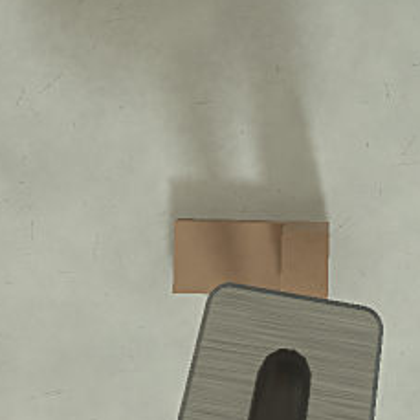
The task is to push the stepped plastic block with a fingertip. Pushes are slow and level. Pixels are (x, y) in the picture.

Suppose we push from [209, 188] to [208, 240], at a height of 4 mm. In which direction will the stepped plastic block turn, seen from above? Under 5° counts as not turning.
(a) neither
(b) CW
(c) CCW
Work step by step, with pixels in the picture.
In the picture, it goes mostly down.
The center of mass is at [273, 260].
The push's line passes left of the center of mass.
Pushing down, left of the center of mass, turns it counterclockwise.
Answer: c
